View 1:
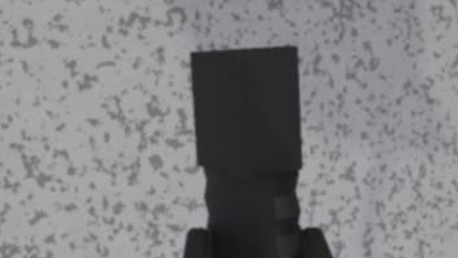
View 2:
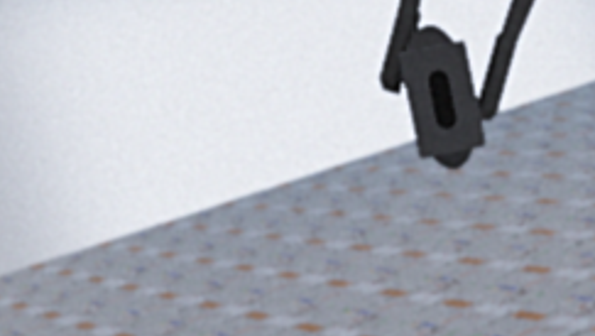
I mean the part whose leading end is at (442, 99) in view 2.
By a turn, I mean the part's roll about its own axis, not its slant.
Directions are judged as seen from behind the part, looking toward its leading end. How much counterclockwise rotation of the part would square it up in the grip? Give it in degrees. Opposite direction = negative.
27

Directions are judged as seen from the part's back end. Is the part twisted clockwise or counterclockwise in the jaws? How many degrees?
clockwise, 27 deg
